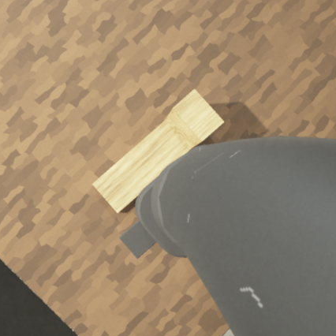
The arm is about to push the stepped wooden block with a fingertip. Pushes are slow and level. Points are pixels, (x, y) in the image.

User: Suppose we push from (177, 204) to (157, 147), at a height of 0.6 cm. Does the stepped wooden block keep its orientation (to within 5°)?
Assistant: No.
